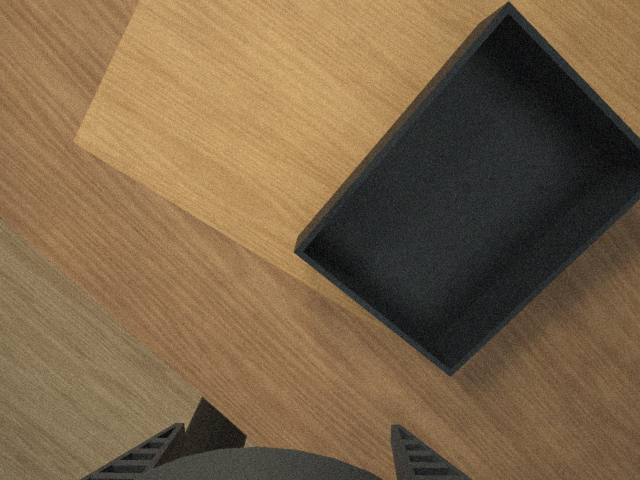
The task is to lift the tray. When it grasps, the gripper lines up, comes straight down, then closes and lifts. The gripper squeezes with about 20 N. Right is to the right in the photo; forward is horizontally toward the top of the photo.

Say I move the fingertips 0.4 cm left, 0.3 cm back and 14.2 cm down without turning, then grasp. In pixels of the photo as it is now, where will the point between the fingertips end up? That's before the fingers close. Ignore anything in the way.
(300, 281)

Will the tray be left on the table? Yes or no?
Yes

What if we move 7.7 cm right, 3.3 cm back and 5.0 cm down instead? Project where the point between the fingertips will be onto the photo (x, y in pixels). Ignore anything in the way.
(461, 412)

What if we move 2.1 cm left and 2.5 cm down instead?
(238, 383)
